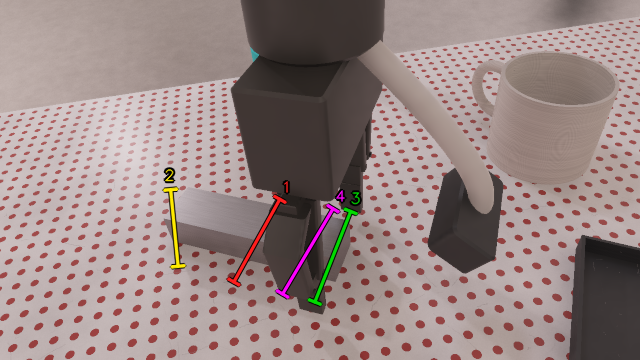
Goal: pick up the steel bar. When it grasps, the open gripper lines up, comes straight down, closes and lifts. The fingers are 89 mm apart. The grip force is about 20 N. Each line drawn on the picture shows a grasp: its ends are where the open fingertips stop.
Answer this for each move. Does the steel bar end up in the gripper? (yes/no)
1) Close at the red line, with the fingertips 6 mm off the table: yes
